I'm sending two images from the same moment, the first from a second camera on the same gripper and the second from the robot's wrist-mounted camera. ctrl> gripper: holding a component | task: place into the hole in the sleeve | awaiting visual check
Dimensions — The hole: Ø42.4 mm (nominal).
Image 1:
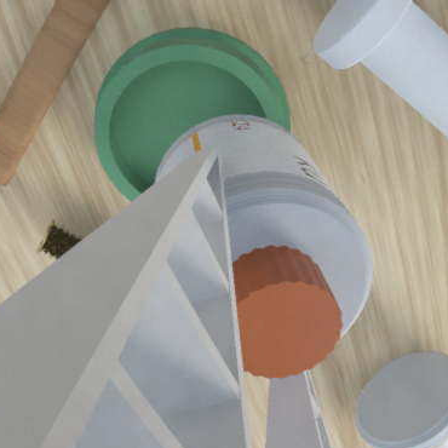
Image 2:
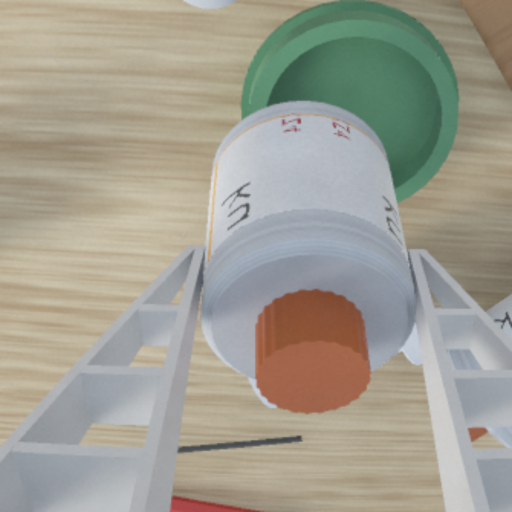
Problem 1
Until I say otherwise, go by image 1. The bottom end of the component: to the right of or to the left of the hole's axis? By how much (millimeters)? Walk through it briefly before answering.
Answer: Leading end at (234, 189), hole at (188, 139)
Gap along the axis ≈ 10.6 mm
Pushed straight in, it lands at (235, 170)
Its miss has a component of 51.0 px to the right
Scale that way ≈ 3.8 px/mm
Offset = 51.0 / 3.8 = 13.4 mm
So: right, 13.4 mm
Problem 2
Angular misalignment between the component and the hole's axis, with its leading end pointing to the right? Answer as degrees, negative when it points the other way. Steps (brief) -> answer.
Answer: Leading end at (234, 189)
50 mm back along its center line: (271, 298)
If it were straight, that would be at (228, 315)
The difference has a component of 40.1 px to the right
At about 5.6 px/mm, that's 40.1 / 5.6 = 7.2 mm
Its back end leans asin(7.2 / 50) = 8° that way, so its leading end points to the left
So: -8
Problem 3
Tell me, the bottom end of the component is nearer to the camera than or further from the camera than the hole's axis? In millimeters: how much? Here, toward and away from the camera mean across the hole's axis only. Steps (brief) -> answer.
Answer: Image 1: leading end at (234, 189), hole at (188, 139)
Image 2: leading end at (300, 171), hole at (354, 121)
Let g be the gap along the axis, d the offset away from image 1's camera, and s the offset to the right in image 1
s ≈ 13.4 mm
In image 1 it looks 9.5 mm out along the axis: 0.39 g + 0.91 d - 0.1 s = 9.5
In image 2 it looks 8.2 mm out along the axis: 0.39 g - 0.65 d + 0.65 s = 8.2
Solving: g = 10.8 mm, d = 7.3 mm
So: further, 7.3 mm
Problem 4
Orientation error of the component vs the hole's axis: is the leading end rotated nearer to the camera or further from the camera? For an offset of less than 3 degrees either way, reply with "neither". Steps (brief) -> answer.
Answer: Leading end at (234, 189)
50 mm back along its center line: (271, 298)
If it were straight, that would be at (228, 315)
The difference has a component of 19.4 px nearer to the camera
At about 4.38 px/mm, that's 19.4 / 4.38 = 4.4 mm
Its back end leans asin(4.4 / 50) = 5° that way, so its leading end points further from the camera
So: further
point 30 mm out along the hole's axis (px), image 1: (175, 192)
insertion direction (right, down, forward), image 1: [-0.01, -0.33, 0.94]
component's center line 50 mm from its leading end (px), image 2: (310, 334)
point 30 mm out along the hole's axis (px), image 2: (367, 178)
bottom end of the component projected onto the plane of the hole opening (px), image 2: (299, 152)
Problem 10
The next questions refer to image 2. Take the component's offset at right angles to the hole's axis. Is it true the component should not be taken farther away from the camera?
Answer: Yes
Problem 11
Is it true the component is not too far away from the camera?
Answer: No
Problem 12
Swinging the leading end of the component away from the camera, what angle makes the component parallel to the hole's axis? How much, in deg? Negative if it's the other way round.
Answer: 10
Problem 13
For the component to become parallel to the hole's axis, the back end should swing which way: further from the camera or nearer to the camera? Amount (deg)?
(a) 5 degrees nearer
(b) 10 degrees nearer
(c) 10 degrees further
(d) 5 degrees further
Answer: b
